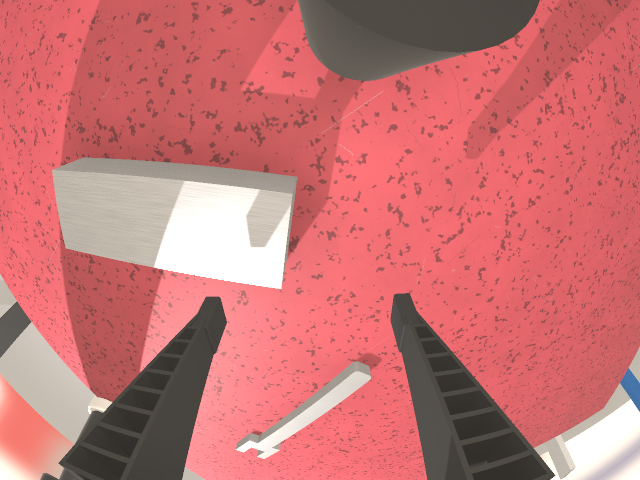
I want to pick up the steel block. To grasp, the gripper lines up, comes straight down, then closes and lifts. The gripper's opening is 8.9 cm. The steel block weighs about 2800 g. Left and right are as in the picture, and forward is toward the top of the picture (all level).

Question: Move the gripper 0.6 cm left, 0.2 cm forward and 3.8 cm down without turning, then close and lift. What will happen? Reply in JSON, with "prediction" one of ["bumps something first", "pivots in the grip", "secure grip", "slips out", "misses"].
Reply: {"prediction": "bumps something first"}
